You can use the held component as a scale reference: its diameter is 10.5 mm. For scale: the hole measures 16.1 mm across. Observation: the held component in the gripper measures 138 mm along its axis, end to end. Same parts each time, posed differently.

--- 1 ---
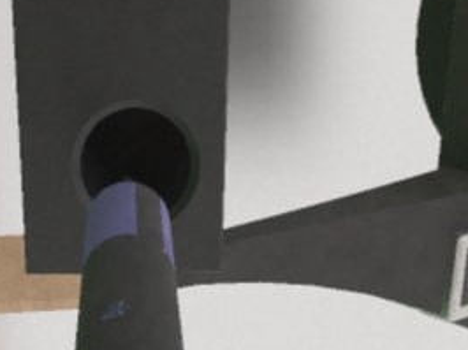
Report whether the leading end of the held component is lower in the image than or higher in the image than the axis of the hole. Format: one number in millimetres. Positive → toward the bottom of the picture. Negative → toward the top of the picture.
1.5
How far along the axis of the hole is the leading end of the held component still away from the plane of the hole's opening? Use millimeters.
Unclear when looking along the axis: probably 0 to 15 mm. A look from the side would settle it.

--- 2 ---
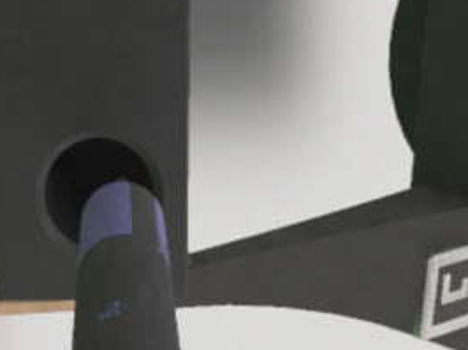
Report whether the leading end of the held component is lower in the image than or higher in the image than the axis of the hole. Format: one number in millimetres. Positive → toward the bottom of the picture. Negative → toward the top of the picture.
-2.5
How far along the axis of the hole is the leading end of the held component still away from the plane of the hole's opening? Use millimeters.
Unclear when looking along the axis: probably 0 to 14 mm. A look from the side would settle it.

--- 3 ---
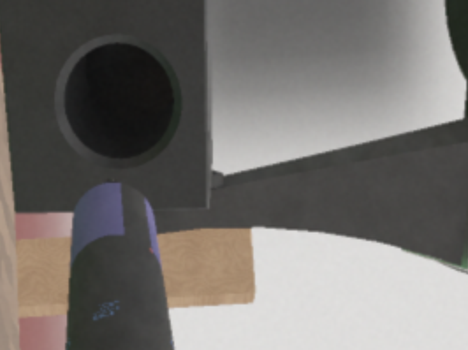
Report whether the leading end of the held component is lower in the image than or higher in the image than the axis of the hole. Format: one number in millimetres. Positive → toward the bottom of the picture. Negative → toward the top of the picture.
9.2
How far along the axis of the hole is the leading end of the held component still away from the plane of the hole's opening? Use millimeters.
Unclear when looking along the axis: probably 2 to 22 mm. A look from the side would settle it.

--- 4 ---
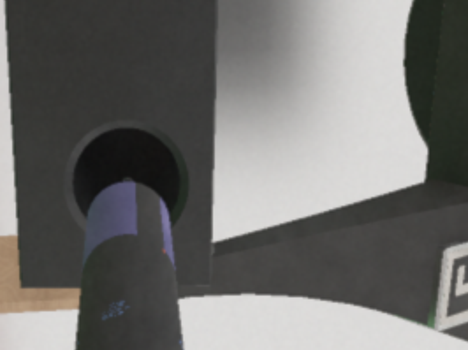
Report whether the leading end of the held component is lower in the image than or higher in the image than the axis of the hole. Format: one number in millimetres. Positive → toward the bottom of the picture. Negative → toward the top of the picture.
-2.0
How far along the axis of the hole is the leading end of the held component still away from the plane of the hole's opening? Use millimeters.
Unclear when looking along the axis: probably 0 to 20 mm. A look from the side would settle it.

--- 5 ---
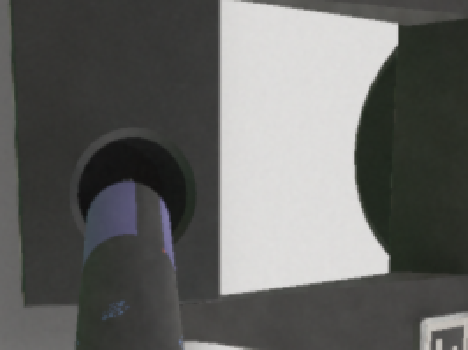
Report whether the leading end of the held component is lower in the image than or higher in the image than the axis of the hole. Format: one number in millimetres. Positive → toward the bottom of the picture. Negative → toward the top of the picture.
-2.0
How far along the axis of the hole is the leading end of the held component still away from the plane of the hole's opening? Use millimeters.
Unclear when looking along the axis: probably 0 to 16 mm. A look from the side would settle it.

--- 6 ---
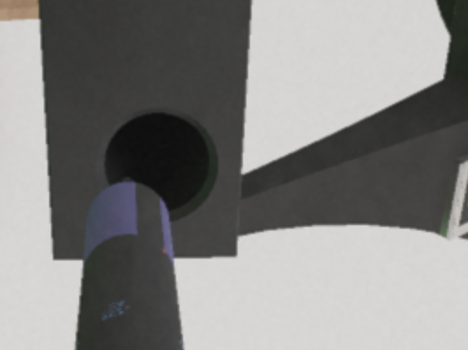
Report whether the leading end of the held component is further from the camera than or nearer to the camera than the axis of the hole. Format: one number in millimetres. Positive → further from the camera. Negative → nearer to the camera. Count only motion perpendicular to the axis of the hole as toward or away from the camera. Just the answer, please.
-3.6
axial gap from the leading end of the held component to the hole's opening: 10.9 mm
